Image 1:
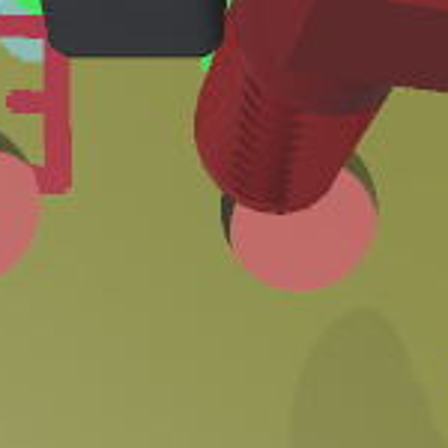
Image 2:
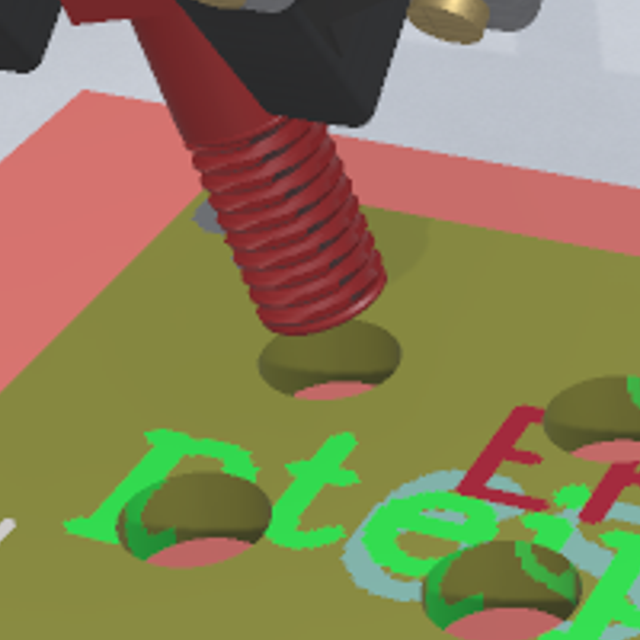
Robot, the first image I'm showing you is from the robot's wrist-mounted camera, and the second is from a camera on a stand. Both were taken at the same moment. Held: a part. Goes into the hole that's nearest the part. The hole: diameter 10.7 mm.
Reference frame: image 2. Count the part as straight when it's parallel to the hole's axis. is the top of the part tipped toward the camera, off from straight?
no

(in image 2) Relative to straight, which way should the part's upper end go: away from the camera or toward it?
Its upper end should go toward the camera.

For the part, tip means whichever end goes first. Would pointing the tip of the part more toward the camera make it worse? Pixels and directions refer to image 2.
Yes

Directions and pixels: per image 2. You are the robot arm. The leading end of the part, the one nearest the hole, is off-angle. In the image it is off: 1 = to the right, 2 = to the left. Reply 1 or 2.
1

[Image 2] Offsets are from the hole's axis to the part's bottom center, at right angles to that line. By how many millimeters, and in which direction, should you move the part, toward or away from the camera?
2.8 mm away from the camera
